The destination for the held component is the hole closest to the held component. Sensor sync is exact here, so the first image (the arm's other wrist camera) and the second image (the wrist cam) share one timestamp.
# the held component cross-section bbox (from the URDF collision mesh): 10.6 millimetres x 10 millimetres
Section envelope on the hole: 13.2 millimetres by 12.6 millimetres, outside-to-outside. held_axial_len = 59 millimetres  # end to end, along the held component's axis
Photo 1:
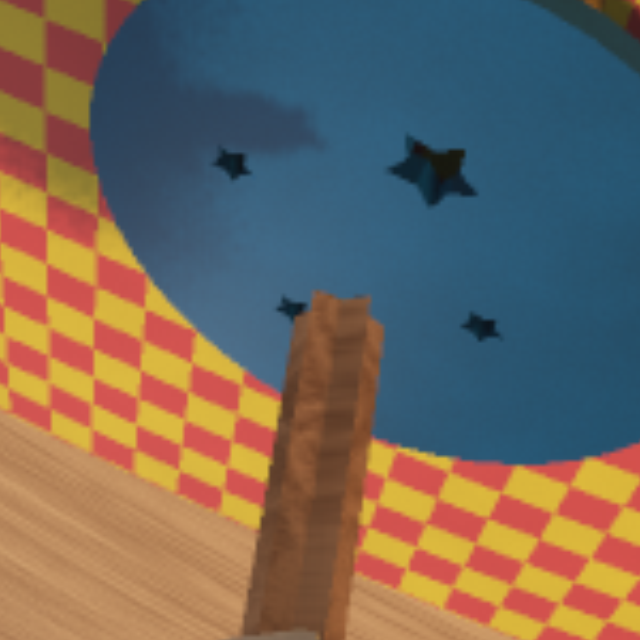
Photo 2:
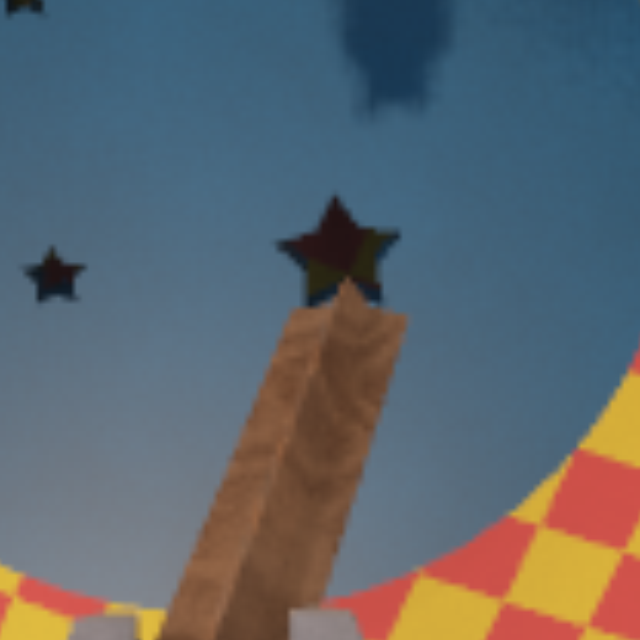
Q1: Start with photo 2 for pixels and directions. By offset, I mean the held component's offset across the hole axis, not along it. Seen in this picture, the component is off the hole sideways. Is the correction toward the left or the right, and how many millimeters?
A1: Toward the left, 1.4 mm

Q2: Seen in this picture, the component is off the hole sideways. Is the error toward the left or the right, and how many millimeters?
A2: Toward the right, 1.4 mm

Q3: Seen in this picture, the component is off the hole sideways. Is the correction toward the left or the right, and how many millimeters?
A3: Toward the left, 1.4 mm

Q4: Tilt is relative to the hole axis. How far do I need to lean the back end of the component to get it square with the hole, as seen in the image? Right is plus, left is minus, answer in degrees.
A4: 9°

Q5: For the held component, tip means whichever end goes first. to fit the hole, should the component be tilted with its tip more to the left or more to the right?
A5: left

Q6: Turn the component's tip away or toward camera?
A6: away

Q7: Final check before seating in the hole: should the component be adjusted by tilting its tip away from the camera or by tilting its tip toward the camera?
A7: It should be adjusted by tilting its tip 14° away from the camera.

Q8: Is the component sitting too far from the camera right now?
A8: No
